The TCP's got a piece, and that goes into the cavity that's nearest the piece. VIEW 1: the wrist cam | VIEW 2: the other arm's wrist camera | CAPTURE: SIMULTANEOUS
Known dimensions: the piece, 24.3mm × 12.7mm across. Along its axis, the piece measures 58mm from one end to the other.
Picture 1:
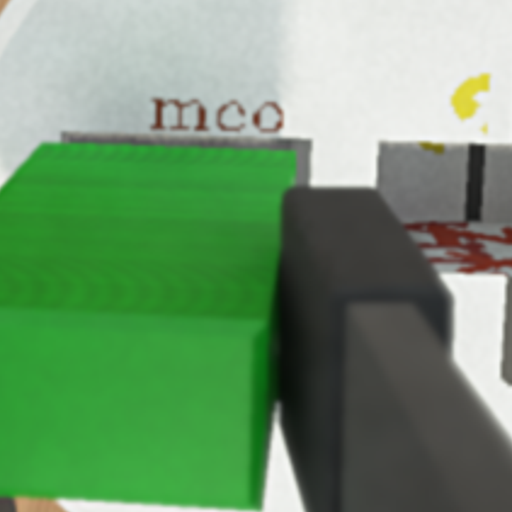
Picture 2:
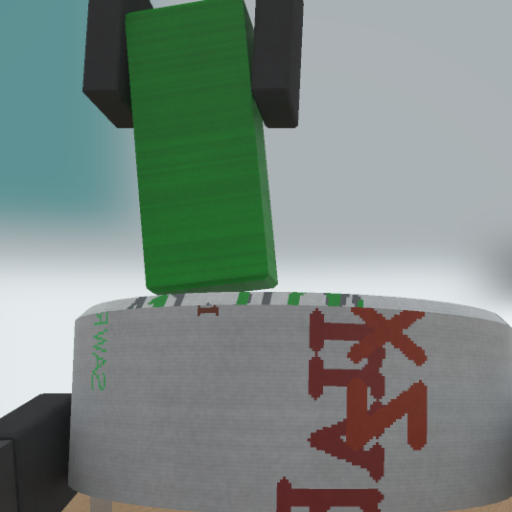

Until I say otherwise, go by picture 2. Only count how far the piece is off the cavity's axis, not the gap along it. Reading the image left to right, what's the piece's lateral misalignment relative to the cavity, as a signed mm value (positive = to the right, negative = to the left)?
-1.6 mm
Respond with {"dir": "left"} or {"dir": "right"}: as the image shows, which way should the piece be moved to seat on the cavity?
{"dir": "right"}
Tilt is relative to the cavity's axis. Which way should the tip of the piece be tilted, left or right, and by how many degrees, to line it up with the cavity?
Left, 6 degrees
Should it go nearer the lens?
Yes
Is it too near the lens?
No
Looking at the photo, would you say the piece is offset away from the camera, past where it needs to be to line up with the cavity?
Yes
